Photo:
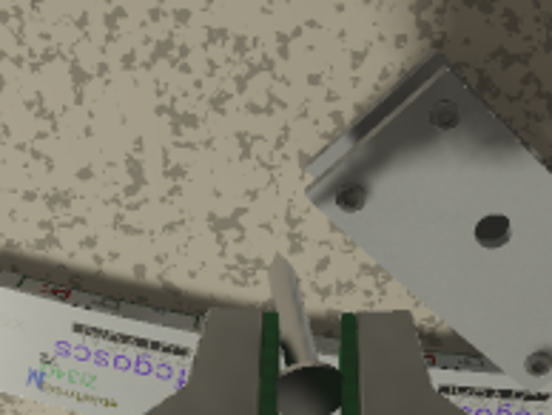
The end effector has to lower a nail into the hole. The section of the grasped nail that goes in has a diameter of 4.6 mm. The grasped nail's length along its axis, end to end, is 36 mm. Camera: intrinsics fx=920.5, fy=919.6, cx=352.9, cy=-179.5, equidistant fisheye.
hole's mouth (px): (493,231)
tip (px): (277,253)
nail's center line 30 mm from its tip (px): (302,365)
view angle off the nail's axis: 33°
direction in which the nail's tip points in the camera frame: [-0.19, -0.10, 0.98]
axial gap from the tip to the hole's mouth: 0.72 cm
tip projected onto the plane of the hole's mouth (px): (278,234)
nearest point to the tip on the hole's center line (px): (501,249)

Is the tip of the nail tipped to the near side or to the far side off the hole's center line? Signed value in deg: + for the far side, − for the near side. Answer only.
-7

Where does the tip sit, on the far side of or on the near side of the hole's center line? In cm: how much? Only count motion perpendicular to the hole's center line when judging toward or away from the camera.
near side, 0.64 cm

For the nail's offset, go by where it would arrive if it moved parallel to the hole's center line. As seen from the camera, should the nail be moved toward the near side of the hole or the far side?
far

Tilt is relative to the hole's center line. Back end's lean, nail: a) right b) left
a

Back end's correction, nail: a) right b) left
b
